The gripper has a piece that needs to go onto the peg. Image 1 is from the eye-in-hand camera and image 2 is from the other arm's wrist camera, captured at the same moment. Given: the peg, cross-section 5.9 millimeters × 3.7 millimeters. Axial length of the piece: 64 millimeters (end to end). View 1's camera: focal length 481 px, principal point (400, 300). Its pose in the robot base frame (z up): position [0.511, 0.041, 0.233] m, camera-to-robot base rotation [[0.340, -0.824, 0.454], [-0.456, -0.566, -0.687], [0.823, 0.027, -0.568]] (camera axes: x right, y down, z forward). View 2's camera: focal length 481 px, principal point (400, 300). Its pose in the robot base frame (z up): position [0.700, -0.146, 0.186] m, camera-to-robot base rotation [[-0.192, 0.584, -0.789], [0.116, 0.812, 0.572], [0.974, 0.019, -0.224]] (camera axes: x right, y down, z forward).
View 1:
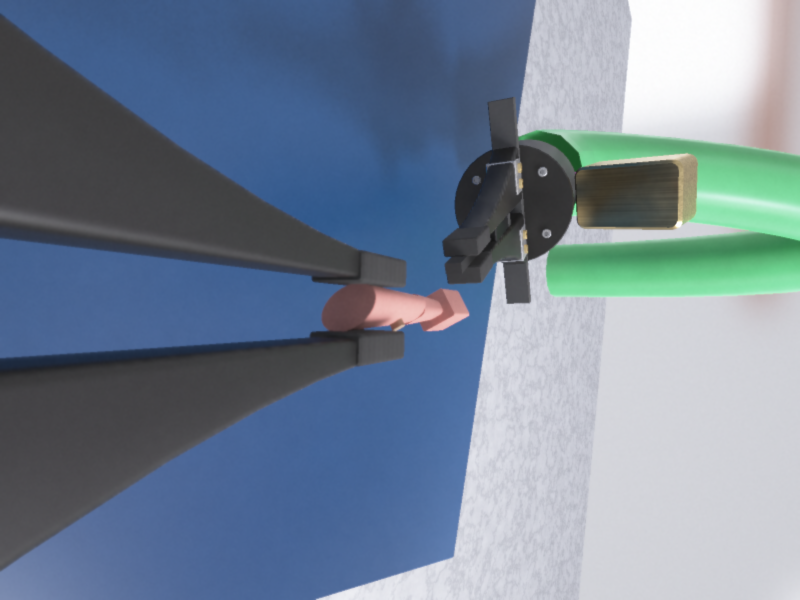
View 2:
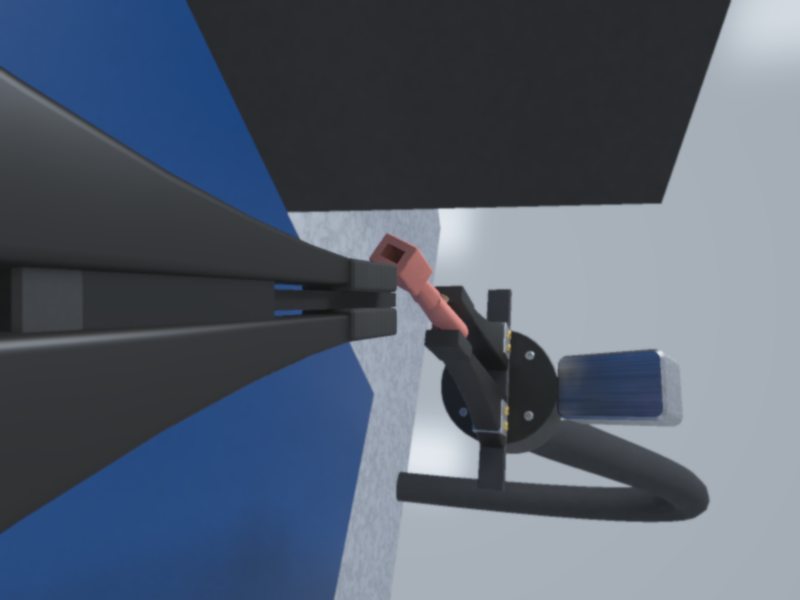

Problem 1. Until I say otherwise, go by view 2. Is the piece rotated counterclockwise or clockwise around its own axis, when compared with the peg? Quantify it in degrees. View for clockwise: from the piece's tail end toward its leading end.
27 degrees counterclockwise
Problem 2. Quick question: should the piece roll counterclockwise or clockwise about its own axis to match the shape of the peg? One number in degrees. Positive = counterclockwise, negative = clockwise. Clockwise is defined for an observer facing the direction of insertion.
-27
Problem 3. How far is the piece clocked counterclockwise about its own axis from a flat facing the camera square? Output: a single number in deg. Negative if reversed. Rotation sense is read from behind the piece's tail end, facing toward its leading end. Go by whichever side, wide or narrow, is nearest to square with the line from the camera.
-21
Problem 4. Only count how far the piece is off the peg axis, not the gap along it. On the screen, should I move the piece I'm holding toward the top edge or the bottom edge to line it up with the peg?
bottom
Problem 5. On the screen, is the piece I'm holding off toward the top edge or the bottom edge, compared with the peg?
top
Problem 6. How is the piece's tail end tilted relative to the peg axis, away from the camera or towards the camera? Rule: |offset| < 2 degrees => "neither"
neither
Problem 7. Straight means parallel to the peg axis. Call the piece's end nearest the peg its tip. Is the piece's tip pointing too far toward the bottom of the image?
No
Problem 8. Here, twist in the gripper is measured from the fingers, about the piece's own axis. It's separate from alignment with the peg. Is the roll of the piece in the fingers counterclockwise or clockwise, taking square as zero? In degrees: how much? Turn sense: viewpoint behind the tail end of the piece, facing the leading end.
29 degrees counterclockwise
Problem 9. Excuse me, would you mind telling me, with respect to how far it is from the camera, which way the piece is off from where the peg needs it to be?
Too far from the camera
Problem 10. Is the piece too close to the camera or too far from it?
Too far
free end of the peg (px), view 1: (453, 268)
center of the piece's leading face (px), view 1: (449, 310)
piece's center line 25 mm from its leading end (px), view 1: (419, 309)
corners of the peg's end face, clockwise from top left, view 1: (444, 263), (460, 262), (462, 273), (445, 274)
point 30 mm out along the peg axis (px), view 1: (426, 298)
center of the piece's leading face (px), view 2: (392, 253)
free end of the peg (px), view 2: (385, 299)
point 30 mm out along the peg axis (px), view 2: (428, 299)
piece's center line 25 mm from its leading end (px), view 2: (420, 288)
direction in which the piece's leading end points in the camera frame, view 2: [-0.34, -0.37, -0.86]
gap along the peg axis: 6.5 mm
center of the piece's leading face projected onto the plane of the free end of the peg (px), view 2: (381, 251)
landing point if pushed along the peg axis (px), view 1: (454, 303)
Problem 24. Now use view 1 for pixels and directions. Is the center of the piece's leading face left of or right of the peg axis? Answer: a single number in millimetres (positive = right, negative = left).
0.9
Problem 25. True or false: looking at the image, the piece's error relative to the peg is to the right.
True
